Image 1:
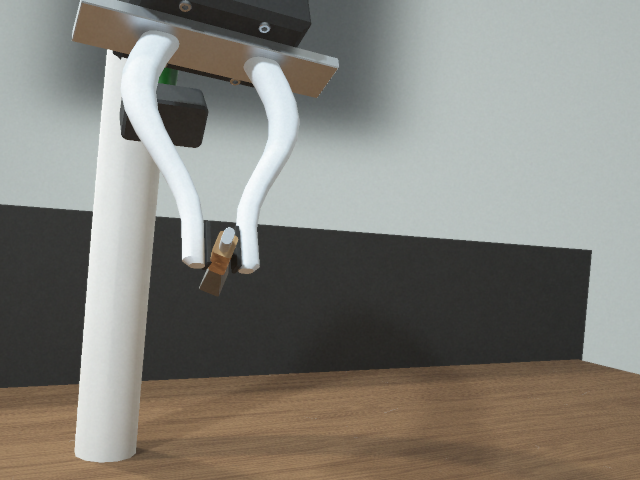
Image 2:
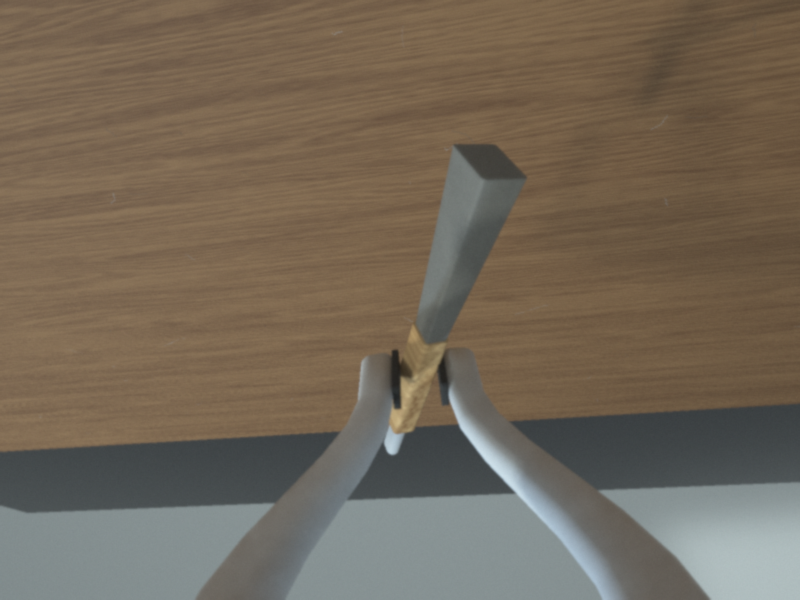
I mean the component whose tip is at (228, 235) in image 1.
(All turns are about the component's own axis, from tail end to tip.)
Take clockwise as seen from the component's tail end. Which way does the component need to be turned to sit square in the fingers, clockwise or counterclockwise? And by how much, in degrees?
19° clockwise
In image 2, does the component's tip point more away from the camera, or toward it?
Away
